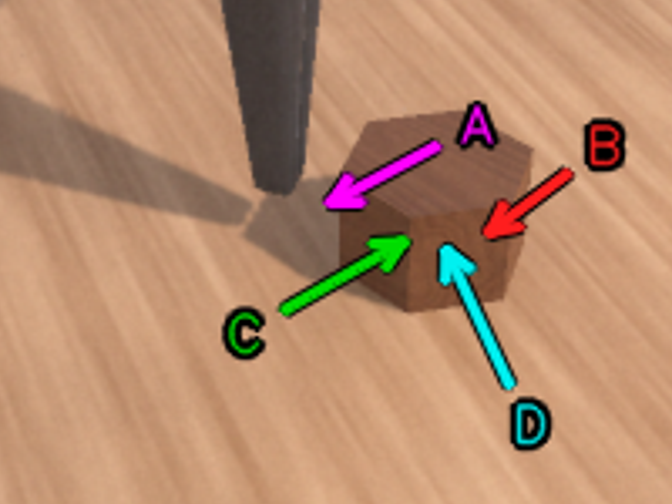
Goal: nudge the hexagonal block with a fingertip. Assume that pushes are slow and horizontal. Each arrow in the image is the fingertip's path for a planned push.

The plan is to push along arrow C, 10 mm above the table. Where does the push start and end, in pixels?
From (285, 309) to (403, 242)

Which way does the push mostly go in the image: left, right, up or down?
right

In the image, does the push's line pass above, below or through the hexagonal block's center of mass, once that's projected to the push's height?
Through it

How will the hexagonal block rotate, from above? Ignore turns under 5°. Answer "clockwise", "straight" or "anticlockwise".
straight
